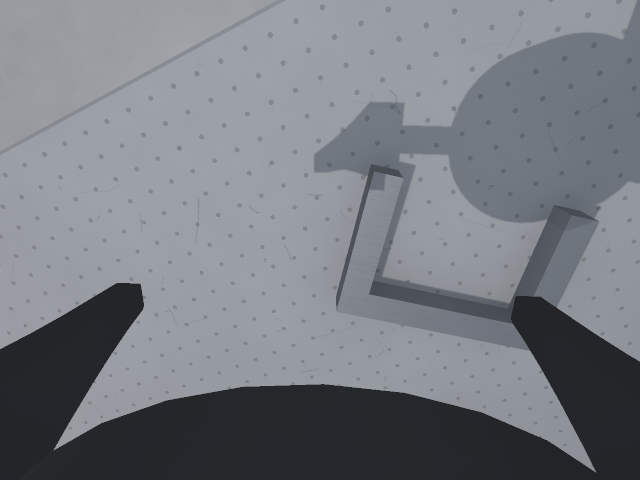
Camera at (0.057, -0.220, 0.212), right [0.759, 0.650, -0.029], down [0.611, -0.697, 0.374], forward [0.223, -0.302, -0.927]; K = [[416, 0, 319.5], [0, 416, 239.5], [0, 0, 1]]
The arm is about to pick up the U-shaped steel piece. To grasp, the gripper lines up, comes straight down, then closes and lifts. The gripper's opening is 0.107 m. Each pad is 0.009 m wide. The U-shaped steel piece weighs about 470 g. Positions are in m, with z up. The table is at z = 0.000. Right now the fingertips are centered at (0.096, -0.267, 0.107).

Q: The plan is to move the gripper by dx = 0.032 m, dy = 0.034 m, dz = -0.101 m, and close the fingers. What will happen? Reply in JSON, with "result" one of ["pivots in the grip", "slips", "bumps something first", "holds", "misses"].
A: {"result": "pivots in the grip"}

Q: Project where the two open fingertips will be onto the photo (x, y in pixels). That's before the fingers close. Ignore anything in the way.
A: (316, 188) and (528, 194)

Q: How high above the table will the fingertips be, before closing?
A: 0.006 m
